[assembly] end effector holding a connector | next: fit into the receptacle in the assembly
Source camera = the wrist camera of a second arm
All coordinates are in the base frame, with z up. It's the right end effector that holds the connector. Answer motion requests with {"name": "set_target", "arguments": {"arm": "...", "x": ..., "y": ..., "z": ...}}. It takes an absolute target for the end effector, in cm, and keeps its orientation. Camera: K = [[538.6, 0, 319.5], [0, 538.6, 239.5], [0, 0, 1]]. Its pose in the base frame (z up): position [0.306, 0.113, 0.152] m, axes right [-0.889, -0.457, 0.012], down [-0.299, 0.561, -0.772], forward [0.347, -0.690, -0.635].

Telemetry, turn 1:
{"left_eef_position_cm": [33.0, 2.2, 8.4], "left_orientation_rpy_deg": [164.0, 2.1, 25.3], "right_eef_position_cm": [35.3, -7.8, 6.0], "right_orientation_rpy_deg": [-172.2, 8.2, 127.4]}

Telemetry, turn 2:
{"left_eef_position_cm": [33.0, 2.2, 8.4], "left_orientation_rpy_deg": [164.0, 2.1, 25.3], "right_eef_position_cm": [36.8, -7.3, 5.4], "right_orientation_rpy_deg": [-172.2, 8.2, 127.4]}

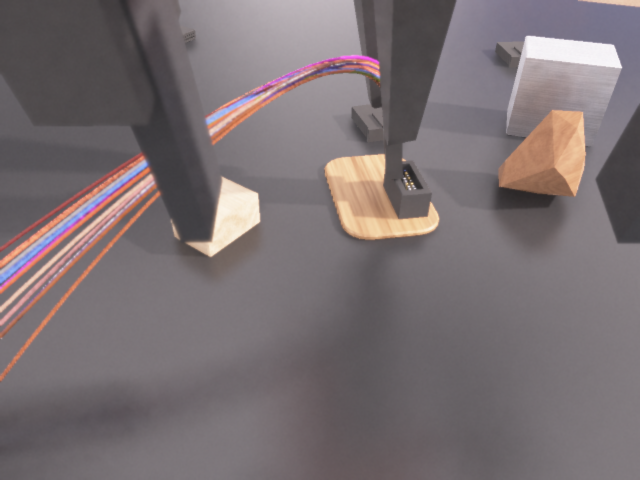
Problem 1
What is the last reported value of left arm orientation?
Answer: [164.0, 2.1, 25.3]
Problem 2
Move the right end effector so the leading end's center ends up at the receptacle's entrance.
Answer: {"name": "set_target", "arguments": {"arm": "right", "x": 36.0, "y": -7.0, "z": 5.3}}
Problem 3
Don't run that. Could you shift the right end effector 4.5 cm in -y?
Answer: {"name": "set_target", "arguments": {"arm": "right", "x": 36.8, "y": -11.8, "z": 5.4}}
